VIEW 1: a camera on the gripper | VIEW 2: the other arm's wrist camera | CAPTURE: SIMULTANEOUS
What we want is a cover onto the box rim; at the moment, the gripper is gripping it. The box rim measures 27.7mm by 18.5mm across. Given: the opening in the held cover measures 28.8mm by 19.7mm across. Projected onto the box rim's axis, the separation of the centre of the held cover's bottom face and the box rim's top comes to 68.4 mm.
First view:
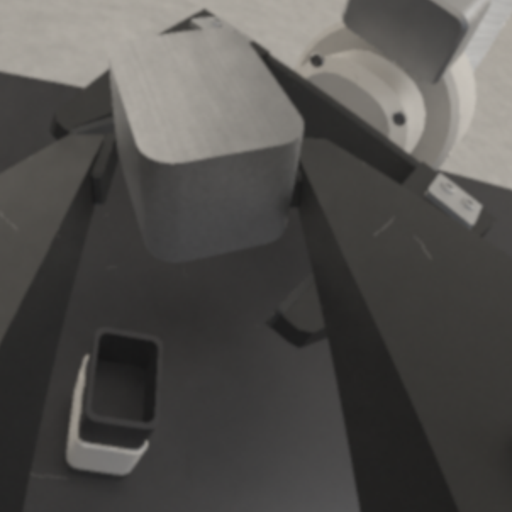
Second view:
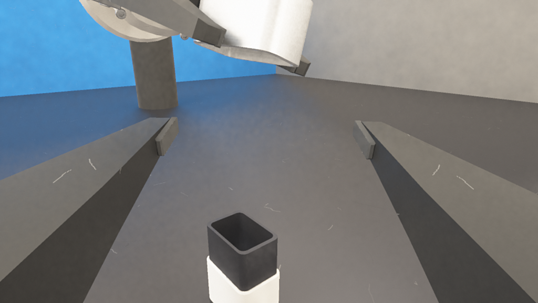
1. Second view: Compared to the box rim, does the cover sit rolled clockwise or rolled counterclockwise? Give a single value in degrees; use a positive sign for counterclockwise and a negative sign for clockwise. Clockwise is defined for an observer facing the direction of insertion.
+17

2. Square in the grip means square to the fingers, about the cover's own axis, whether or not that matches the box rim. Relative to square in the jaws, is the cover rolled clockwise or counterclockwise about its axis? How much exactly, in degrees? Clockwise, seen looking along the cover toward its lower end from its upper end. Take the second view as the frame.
17 degrees counterclockwise

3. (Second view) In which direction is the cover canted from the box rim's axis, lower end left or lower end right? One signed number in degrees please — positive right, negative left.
-13

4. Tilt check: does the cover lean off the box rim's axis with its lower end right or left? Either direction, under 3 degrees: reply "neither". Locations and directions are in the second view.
left

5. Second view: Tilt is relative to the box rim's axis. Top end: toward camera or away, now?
away

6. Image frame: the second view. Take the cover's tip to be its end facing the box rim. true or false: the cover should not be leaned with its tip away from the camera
false

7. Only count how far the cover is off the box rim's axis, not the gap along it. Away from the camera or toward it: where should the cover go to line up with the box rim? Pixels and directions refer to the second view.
Away from it

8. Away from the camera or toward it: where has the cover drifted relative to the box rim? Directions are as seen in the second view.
Toward it
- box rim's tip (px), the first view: [126, 376]
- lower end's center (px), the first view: [196, 182]
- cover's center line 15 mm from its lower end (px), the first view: [197, 112]
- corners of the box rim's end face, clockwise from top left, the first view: [96, 325], [163, 337], [158, 430], [84, 419]
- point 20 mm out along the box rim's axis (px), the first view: [142, 339]
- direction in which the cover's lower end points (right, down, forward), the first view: [-0.02, 0.71, 0.71]
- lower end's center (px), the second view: [246, 55]
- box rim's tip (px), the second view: [241, 229]
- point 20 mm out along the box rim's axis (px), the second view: [240, 185]
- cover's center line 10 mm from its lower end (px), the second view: [252, 24]
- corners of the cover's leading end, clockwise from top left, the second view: [186, 40], [268, 51], [303, 69], [230, 58]
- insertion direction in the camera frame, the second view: [-0.01, 0.94, 0.34]
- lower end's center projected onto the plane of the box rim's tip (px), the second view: [248, 231]
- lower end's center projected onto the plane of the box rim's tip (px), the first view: [120, 365]

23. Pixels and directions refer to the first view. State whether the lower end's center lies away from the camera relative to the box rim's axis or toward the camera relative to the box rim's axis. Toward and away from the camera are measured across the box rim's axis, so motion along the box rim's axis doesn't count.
away

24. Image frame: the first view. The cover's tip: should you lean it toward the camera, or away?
toward

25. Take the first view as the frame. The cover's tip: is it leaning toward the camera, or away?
away
